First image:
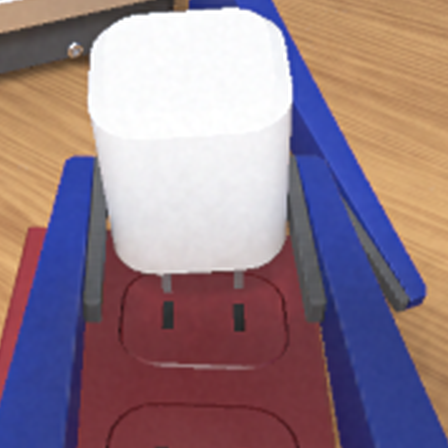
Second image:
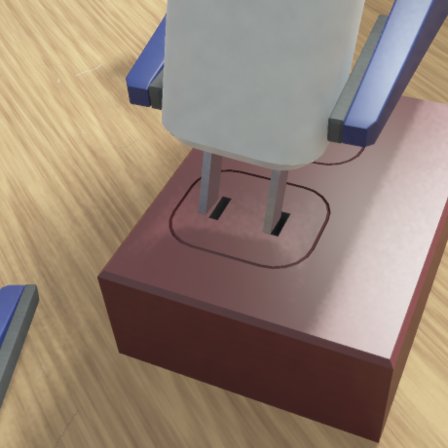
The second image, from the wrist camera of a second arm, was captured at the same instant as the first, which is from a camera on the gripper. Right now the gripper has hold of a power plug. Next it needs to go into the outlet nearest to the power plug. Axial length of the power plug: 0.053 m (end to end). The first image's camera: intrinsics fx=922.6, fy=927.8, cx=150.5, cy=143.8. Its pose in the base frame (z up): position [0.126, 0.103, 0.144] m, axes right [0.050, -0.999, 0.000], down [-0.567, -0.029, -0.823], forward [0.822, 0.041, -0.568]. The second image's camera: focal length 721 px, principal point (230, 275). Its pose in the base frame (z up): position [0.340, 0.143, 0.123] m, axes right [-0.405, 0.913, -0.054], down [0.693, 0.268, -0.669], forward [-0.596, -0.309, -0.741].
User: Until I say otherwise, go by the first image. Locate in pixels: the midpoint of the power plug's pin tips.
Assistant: (202, 276)

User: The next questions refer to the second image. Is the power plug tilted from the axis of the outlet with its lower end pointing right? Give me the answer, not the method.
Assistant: No

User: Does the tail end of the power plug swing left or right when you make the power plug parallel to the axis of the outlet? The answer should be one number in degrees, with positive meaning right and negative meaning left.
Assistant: -9.1

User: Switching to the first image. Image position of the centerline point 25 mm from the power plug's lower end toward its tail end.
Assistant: (196, 188)

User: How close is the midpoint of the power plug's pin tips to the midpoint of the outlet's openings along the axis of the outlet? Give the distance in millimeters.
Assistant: 5 mm

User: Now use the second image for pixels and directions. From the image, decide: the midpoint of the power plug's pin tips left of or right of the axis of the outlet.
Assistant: Left

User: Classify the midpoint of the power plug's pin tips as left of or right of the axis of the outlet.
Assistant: Left

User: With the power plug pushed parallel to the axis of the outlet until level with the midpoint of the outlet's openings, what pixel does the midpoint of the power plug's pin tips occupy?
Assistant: (240, 234)

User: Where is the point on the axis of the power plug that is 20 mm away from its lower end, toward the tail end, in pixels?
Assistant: (252, 118)

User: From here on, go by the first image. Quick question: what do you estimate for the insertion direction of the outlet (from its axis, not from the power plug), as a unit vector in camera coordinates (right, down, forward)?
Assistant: [0.00, 0.82, 0.57]

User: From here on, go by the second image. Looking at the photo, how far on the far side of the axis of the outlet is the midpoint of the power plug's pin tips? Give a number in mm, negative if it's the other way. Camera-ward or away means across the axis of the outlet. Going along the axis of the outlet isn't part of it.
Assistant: -5

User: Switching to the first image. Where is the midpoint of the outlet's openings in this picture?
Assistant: (203, 316)

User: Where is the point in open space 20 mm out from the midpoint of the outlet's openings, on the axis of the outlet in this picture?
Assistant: (207, 229)

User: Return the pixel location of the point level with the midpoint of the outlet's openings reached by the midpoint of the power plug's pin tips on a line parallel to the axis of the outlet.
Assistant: (201, 295)

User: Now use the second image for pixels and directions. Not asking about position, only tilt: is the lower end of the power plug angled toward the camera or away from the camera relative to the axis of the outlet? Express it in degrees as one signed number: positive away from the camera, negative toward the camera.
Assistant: -10.1

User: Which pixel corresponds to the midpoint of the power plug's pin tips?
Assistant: (239, 216)

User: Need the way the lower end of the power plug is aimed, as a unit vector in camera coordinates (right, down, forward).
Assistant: [-0.10, 0.79, 0.61]

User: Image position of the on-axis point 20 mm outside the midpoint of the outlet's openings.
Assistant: (245, 132)

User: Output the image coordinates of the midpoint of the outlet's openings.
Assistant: (249, 215)

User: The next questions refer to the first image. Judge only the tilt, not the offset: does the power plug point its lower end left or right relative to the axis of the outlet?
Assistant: Right
